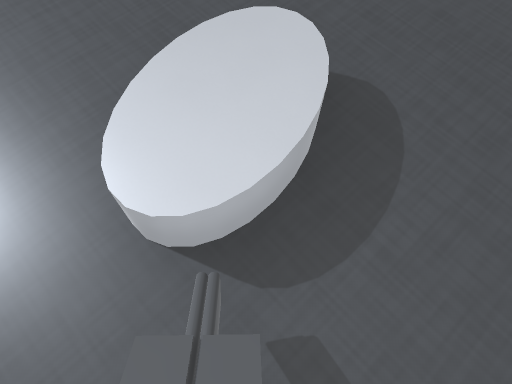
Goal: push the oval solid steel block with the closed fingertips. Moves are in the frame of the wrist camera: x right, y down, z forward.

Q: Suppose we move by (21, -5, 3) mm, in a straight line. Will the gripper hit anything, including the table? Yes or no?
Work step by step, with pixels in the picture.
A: Path of the gripper's tip: (209, 288) to (276, 269)
Height above the table: 22 mm to 22 mm
Nothing is in the way.
Answer: No
